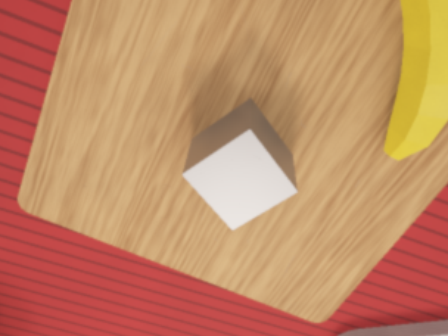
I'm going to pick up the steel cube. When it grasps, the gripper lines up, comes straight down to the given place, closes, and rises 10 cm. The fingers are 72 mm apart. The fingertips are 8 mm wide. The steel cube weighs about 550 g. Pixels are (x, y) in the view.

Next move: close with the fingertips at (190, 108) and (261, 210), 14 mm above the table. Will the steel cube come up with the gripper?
Yes
